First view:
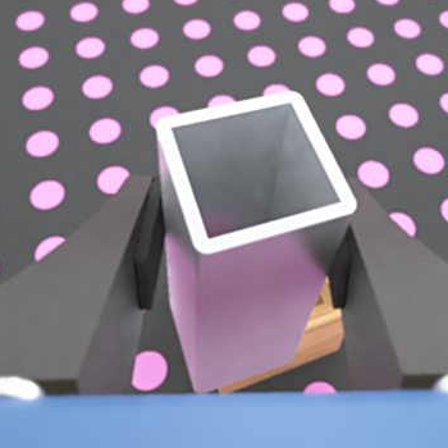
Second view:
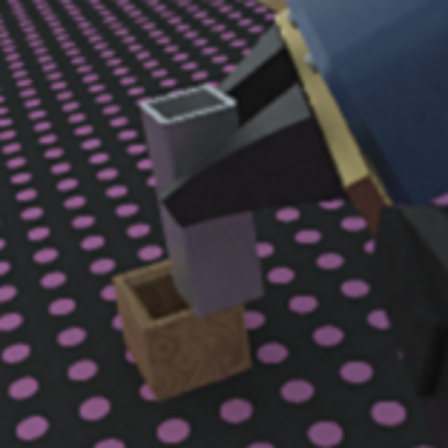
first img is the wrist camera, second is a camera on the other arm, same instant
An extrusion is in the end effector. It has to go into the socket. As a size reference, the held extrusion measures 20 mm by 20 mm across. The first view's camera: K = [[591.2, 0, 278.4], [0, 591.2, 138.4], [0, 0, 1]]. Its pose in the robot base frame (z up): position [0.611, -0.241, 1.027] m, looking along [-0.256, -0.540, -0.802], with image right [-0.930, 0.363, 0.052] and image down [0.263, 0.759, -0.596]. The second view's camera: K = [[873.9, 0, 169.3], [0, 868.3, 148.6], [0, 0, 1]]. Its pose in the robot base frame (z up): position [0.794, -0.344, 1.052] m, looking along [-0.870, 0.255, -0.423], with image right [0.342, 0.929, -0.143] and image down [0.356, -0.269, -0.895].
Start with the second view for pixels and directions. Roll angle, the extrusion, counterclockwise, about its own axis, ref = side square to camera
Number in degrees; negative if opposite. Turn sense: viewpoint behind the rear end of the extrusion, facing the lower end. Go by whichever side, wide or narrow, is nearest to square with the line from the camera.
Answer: 17
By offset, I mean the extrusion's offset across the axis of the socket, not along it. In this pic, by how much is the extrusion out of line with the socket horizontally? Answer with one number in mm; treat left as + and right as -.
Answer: -12.1 mm
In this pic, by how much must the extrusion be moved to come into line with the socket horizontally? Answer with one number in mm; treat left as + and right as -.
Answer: +12.1 mm
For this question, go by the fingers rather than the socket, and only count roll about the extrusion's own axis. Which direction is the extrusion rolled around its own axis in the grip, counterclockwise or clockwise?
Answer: Counterclockwise
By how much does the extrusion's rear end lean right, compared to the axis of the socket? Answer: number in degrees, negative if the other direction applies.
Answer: -1
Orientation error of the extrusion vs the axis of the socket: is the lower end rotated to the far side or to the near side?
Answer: Near side
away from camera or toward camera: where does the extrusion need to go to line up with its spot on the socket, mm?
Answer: away from camera, 7.1 mm
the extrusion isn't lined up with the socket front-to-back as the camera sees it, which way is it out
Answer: forward, toward the camera
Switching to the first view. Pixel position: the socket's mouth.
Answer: [262, 272]
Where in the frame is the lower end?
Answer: [230, 328]
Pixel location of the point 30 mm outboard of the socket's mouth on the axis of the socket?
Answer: [267, 200]
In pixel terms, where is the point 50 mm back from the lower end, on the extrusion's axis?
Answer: [249, 191]
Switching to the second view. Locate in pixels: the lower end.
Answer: [218, 289]
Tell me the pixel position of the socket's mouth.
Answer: [174, 287]
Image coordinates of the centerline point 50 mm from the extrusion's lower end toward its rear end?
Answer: [190, 125]
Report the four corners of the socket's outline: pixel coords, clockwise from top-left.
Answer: [130, 280], [194, 259], [221, 293], [153, 316]
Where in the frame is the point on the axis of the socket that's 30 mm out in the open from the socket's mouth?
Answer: [159, 197]
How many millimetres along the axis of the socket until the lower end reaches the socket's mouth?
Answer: 1.5 mm
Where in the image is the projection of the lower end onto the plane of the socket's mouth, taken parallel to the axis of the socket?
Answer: [219, 294]
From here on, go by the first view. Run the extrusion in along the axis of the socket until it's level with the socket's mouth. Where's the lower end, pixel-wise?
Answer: [230, 331]
